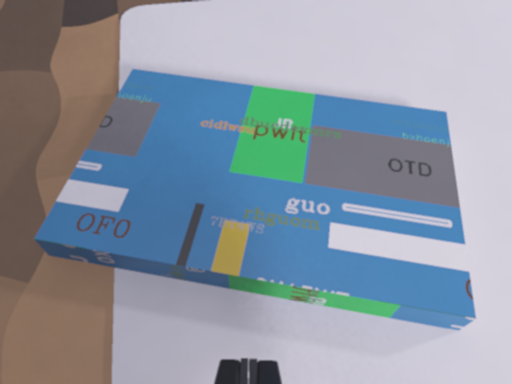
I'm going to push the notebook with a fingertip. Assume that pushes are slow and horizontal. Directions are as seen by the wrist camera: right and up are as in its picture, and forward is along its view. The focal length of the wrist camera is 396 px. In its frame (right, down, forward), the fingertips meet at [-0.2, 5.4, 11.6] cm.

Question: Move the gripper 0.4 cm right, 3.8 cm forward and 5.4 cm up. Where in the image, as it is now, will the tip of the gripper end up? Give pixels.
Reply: [260, 193]

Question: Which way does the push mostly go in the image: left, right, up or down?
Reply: up

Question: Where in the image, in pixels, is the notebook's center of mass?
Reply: [266, 176]

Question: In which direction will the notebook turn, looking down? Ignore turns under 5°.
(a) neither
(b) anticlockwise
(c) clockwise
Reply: a
